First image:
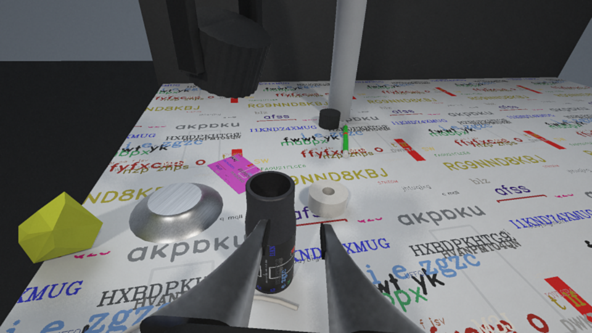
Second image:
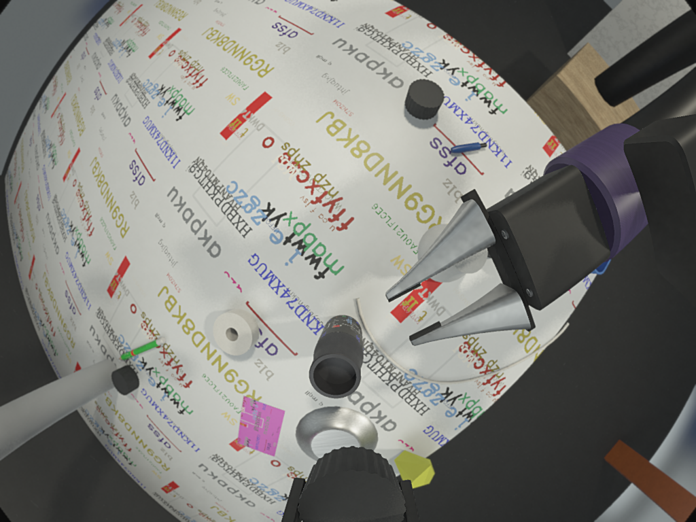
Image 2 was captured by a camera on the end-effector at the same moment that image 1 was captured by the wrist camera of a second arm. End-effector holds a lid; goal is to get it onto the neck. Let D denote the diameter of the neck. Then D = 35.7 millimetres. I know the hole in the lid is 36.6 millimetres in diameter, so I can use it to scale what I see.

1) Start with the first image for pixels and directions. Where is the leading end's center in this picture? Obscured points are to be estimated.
[222, 76]

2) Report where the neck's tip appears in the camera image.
[270, 184]

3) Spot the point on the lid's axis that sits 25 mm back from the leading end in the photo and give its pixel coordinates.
[231, 32]

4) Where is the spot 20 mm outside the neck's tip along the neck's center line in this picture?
[270, 160]

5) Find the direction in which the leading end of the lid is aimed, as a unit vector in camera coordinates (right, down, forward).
[-0.35, 0.65, 0.67]

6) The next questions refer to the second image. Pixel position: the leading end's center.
[352, 482]

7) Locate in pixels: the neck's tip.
[334, 377]

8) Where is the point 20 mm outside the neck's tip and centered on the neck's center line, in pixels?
[332, 391]

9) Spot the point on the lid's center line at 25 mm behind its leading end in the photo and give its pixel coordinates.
[351, 508]

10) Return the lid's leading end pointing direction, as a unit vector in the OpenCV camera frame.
[0.02, 0.35, 0.94]

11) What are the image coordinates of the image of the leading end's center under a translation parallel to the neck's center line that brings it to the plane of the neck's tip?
[354, 404]

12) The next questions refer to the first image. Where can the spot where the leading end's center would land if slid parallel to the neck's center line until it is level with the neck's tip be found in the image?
[234, 182]

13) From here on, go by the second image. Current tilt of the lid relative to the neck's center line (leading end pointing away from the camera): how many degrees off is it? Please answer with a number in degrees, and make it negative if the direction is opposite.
22

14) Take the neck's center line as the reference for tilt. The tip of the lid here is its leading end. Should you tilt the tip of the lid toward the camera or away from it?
toward

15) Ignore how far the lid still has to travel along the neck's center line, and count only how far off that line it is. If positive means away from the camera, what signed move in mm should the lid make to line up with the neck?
-21.2 mm

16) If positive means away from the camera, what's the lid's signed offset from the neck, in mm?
+21.2 mm
